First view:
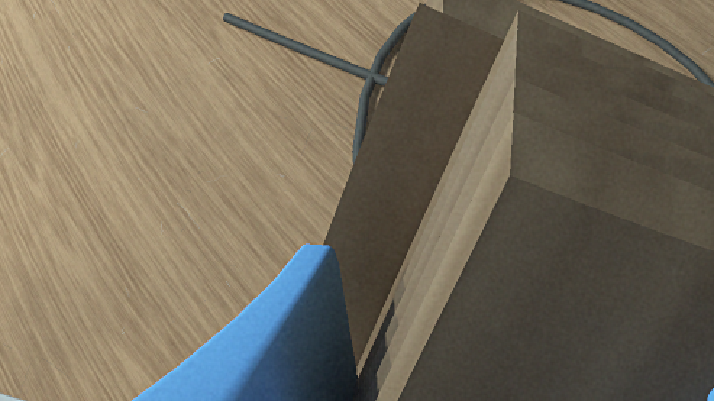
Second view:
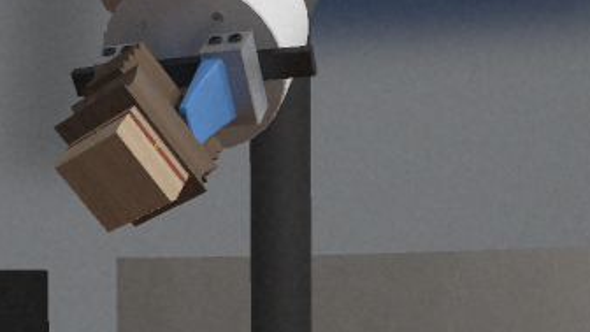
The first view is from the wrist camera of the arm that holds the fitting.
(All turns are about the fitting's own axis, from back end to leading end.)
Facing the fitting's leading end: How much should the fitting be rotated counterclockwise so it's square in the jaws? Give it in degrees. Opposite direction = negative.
-24

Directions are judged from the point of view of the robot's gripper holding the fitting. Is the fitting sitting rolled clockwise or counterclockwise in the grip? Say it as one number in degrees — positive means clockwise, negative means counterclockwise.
24
